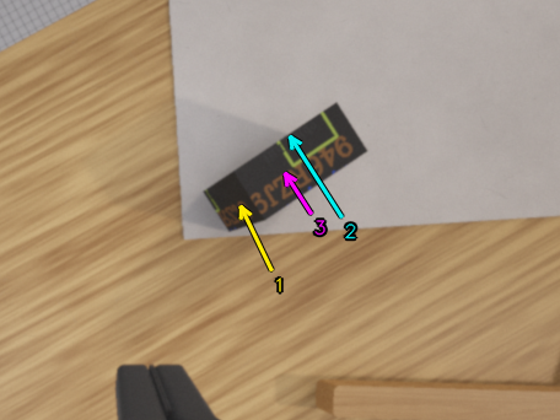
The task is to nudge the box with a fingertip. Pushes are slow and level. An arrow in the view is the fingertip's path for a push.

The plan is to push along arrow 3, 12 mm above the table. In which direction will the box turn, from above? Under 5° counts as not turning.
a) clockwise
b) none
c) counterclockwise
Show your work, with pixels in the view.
The push goes from (310, 213) to (285, 174).
In the view, it goes mostly up.
The center of mass is at (277, 173). Projected to the push's height, it's at (266, 179).
The push's line passes right of the center of mass.
Pushing up, right of the center of mass, turns it counterclockwise.
Answer: c
